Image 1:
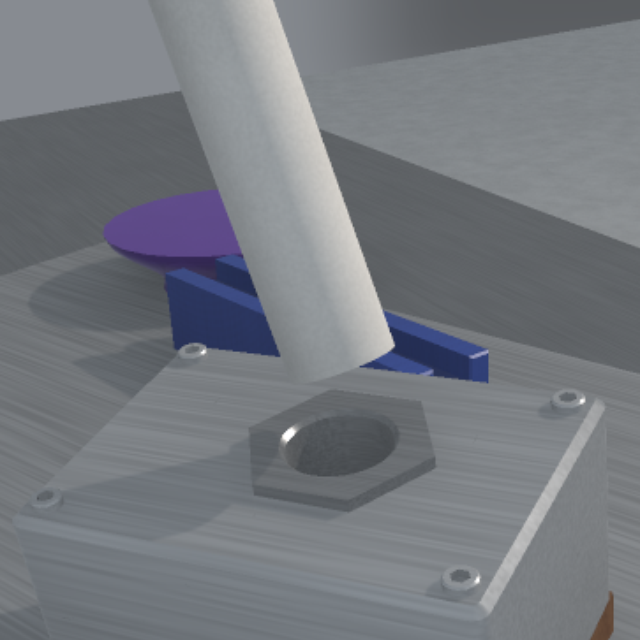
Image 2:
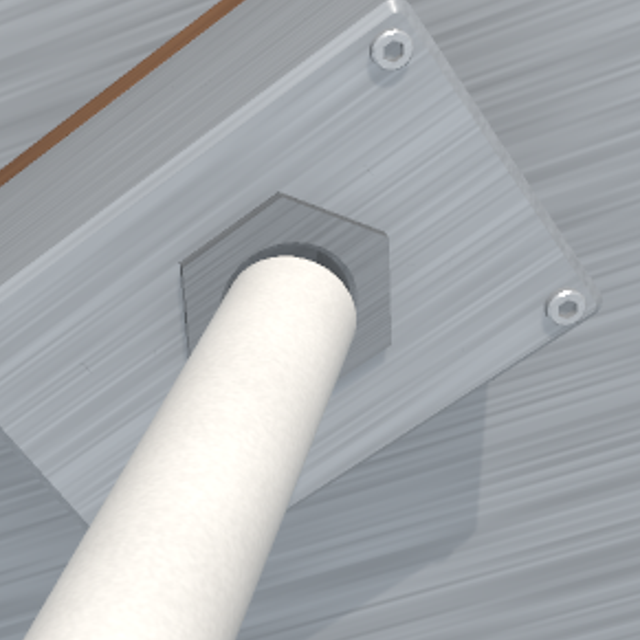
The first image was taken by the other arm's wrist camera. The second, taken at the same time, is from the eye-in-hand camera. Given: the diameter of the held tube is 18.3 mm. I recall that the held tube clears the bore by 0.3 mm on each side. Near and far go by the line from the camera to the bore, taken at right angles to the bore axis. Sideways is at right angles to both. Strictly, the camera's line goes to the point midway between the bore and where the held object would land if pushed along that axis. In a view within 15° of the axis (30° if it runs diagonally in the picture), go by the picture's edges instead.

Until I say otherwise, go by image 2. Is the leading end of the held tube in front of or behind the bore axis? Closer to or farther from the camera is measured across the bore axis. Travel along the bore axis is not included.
in front

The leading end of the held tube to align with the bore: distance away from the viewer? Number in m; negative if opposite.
0.005

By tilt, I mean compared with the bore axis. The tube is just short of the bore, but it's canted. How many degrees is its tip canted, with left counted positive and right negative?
-22°

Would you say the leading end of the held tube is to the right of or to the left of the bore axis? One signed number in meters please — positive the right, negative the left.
-0.001
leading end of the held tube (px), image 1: [342, 363]
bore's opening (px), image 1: [338, 441]
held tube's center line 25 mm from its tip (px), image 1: [290, 219]
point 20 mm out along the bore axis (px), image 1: [323, 338]
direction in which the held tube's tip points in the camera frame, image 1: [0.35, 0.91, 0.23]
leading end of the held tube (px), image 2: [289, 316]
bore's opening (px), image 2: [288, 306]
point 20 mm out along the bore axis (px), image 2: [320, 364]
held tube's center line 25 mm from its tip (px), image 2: [249, 399]
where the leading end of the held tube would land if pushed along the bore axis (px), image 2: [271, 283]
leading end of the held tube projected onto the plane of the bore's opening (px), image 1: [351, 426]

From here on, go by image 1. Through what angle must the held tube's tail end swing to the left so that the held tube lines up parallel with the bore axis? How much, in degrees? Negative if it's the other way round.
-11

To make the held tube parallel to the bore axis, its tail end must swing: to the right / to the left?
right

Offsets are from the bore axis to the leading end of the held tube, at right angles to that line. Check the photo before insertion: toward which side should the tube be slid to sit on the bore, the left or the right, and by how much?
The left, 2 mm
